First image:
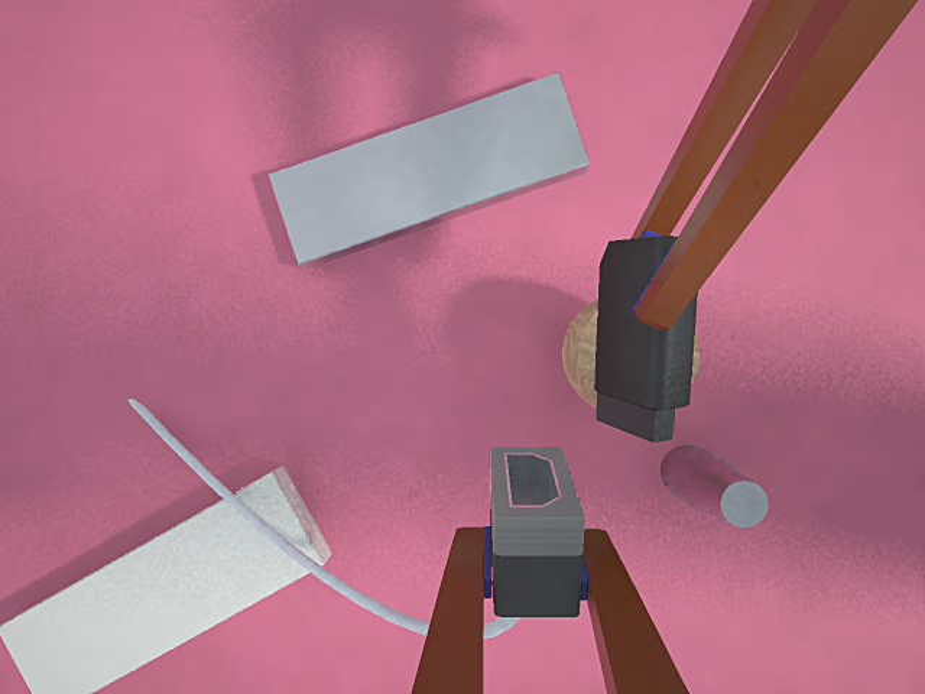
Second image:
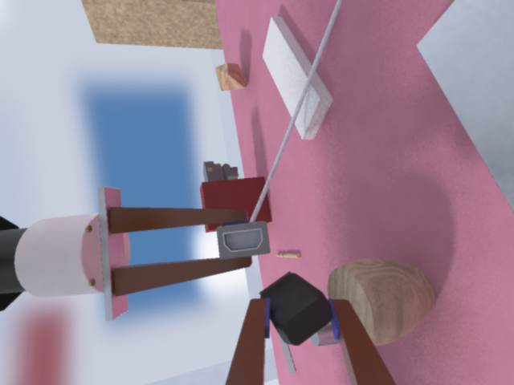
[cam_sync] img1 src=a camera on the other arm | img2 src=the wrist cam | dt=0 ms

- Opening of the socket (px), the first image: [531, 477]
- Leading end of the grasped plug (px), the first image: [637, 428]
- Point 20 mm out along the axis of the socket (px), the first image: [532, 401]
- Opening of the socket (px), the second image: [243, 240]
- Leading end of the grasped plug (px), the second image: [278, 289]
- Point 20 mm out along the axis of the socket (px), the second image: [241, 243]
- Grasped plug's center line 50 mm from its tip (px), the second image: [308, 321]
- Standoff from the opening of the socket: 4.0 mm
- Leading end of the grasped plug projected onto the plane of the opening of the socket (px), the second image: [278, 287]
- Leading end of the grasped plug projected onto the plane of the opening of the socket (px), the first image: [636, 442]

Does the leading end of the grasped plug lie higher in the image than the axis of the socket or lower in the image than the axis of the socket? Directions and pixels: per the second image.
Lower

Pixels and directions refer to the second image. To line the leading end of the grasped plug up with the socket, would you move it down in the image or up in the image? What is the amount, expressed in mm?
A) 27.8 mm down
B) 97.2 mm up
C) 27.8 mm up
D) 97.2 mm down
C

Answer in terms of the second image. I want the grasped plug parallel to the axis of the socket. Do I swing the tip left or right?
Right

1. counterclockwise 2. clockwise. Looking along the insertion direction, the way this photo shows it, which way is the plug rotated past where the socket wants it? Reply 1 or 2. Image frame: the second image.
1

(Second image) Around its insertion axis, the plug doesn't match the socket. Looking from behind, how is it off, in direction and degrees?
Counter-clockwise by 25.6°

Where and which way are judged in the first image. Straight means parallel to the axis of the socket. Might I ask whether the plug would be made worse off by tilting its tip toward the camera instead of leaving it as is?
Yes

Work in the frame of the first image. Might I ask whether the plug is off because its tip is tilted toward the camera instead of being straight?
Yes

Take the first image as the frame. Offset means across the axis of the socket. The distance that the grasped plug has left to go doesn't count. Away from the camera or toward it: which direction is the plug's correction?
Toward the camera.

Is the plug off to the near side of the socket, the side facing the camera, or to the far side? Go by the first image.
far
